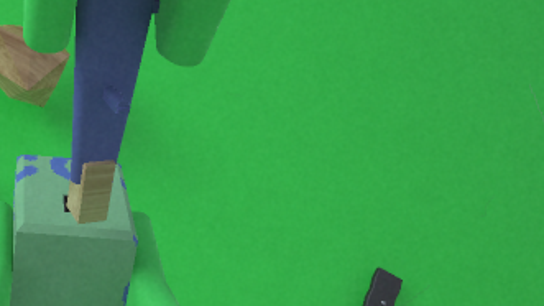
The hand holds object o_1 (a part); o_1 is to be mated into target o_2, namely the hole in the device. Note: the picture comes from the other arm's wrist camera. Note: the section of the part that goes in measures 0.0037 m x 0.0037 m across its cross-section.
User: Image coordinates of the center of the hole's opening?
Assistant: (81, 204)

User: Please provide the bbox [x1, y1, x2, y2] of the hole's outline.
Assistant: [64, 195, 98, 213]

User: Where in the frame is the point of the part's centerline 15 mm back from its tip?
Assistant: (102, 103)

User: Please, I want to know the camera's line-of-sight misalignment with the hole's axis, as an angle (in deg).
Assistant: 60.9

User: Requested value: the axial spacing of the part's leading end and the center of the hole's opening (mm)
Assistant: 3

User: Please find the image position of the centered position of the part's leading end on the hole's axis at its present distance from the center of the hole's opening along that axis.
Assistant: (84, 183)

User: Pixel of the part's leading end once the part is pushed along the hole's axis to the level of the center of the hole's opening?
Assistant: (83, 235)

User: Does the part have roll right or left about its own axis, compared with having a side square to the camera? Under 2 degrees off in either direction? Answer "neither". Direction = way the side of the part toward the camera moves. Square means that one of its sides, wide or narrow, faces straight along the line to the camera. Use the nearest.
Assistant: right

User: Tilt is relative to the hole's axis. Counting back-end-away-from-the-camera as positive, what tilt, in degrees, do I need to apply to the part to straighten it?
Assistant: 4.6 degrees

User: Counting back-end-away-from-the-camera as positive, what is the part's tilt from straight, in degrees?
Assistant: -4.6 degrees

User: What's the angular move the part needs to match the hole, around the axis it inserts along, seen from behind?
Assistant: 19.3 degrees clockwise

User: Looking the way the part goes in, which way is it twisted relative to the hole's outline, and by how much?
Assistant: Counterclockwise, 19.3°

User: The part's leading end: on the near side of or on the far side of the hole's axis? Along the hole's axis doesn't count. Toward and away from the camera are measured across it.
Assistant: near side

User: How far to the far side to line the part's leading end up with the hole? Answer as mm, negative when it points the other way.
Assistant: +8

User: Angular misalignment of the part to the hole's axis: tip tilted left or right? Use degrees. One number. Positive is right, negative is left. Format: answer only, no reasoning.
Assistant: -0.6

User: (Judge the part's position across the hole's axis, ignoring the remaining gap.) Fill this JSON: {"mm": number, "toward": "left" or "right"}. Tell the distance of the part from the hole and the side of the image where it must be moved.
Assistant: {"mm": 1, "toward": "left"}

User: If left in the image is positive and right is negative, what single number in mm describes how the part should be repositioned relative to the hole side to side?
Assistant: +1 mm

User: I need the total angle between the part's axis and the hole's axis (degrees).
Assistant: 4.7
